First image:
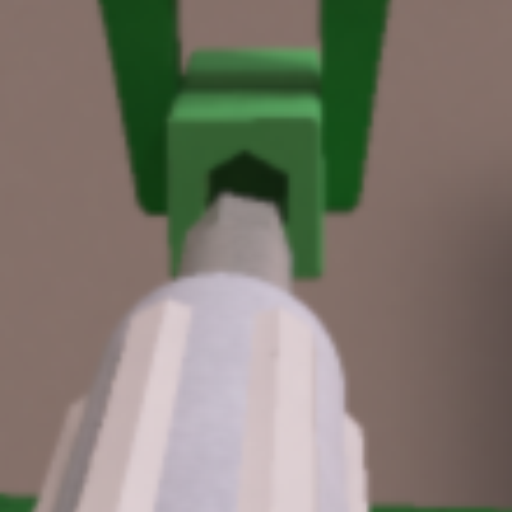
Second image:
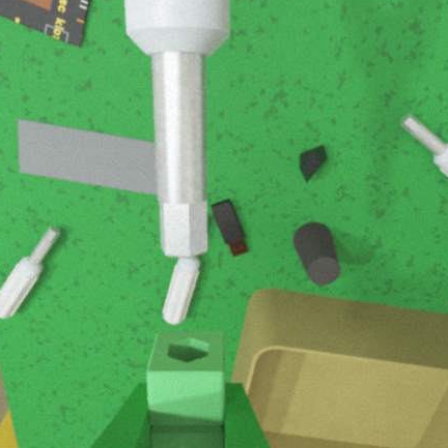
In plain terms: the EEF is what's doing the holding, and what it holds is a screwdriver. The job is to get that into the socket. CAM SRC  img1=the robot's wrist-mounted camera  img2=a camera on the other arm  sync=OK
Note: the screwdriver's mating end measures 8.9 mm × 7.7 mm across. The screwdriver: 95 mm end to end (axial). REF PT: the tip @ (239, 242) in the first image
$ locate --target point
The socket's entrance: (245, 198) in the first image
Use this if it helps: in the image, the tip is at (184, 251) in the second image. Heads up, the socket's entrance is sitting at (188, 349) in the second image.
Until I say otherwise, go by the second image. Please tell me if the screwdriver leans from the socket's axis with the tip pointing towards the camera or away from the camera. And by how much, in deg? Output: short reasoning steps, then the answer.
If it were straight, the screwdriver would be seen about 71° from end-on
It's seen about 71° from end-on
Its back end leans 71 - 71 = 0°
Answer: 0 degrees

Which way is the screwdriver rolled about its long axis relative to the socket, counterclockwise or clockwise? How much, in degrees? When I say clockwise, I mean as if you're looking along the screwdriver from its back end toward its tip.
17 degrees counterclockwise

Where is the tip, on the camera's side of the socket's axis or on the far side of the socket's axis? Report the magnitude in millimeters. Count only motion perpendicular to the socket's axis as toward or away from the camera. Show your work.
The second image: tip at (184, 251), socket at (188, 349)
The first image: tip at (239, 242), socket at (245, 198)
Let g be the gap along the axis, d the offset away from the second image's camera, and s the offset to the right in the second image
s ≈ -0.4 mm
In the second image it looks 17.7 mm out along the axis: 0.86 g + 0.52 d = 17.7
In the first image it looks 3.6 mm out along the axis: 0.25 g + 0.94 d + 0.22 s = 3.6
Solving: g = 21.7 mm, d = -1.8 mm
Answer: 1.8 mm to the camera's side

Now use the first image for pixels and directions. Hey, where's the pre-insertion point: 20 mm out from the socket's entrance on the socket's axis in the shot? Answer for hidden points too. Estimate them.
(237, 257)

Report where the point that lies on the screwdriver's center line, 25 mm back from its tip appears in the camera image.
(226, 338)

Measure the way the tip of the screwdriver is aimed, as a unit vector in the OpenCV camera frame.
[0.00, -0.07, 1.00]

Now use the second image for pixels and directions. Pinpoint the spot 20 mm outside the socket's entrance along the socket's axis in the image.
(186, 257)

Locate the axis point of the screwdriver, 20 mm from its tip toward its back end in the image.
(181, 142)

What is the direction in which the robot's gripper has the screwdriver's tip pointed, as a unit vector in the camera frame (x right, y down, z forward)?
[0.00, 0.96, 0.29]

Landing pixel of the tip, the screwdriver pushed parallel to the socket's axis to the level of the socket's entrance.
(186, 354)

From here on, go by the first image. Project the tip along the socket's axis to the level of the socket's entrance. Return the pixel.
(247, 179)
